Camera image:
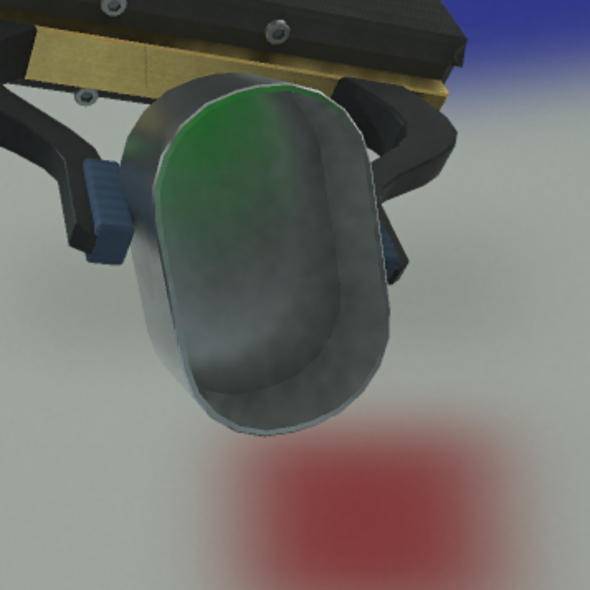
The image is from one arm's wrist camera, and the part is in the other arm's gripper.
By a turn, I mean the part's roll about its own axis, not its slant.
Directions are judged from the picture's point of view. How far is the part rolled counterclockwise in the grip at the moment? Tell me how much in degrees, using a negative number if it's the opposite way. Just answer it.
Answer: 21
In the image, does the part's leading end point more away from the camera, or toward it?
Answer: Toward
